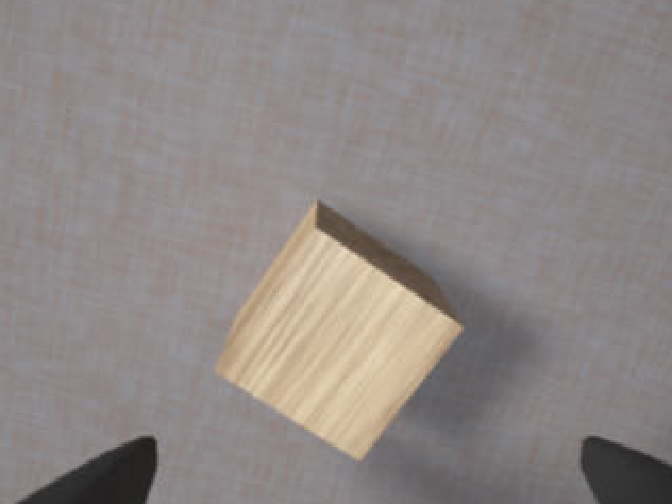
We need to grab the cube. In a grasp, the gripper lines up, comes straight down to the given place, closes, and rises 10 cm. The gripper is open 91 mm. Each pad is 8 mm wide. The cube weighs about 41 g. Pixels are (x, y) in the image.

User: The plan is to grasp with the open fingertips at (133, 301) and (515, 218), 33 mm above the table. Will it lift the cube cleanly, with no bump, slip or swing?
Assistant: No
